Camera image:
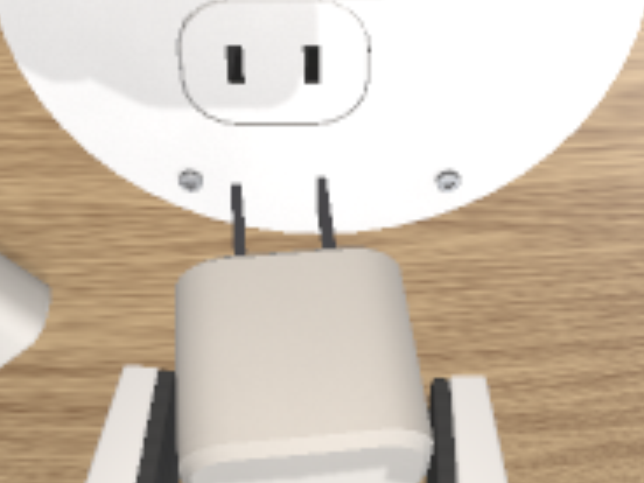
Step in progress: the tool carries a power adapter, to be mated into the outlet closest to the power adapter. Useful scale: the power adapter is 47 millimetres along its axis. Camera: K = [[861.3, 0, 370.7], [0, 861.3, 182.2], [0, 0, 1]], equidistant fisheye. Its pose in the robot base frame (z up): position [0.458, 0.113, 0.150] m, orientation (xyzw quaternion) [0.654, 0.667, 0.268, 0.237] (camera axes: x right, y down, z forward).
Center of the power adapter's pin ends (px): (279, 192)
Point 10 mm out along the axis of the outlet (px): (269, 100)
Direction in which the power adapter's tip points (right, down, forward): [-0.14, -0.74, 0.65]
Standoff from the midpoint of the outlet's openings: 21.9 mm
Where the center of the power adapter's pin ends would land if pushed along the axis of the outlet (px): (285, 105)

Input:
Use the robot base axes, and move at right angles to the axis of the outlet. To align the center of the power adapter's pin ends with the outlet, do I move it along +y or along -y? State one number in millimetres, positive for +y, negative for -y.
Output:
-1.7

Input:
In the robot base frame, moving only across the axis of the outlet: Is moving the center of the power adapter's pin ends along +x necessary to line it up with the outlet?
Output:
No

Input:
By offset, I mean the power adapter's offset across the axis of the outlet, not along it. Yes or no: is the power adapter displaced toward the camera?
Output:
No

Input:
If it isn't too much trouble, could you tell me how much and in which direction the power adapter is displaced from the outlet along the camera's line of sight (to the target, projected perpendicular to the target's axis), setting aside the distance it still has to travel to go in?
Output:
8.1 mm away from the camera

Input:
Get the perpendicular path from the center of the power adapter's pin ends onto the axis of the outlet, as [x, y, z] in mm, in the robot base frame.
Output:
[-8.3, -1.7, 0.0]

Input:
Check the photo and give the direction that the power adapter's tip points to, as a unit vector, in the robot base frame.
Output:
[-0.12, -0.11, -0.99]

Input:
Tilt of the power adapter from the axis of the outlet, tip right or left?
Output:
Left

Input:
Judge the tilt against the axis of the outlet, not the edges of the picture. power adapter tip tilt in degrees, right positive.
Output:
-7

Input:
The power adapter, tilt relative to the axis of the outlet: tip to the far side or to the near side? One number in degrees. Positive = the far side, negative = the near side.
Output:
-6

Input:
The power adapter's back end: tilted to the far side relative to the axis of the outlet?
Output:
Yes
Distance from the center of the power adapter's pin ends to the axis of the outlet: 8.5 mm
